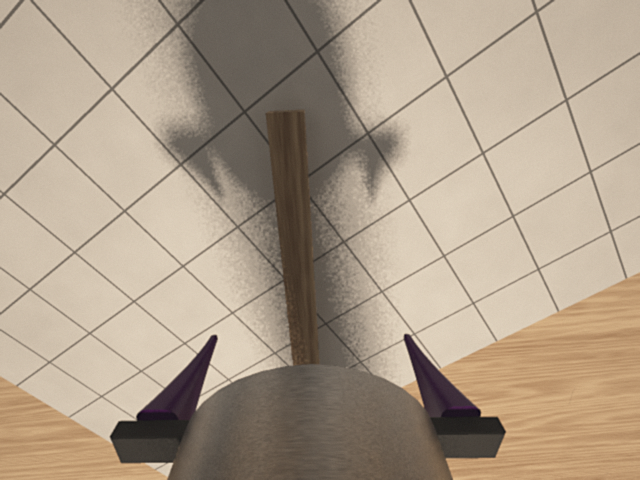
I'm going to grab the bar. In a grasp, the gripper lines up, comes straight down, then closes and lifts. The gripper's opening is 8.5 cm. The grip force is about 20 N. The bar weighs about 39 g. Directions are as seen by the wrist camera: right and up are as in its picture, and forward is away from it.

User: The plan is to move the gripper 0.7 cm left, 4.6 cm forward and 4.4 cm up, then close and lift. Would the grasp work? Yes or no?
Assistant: Yes

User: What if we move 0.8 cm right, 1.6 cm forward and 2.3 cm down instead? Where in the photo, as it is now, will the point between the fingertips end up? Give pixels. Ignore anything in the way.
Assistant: (328, 373)

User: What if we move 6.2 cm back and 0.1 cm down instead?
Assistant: (305, 411)

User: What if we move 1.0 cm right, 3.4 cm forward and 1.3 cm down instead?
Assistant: (331, 342)

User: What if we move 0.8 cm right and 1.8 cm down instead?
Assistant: (329, 375)

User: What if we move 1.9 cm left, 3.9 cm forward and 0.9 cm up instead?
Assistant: (280, 300)

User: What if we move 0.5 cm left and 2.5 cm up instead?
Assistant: (300, 282)

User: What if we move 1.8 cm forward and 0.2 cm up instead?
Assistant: (312, 322)
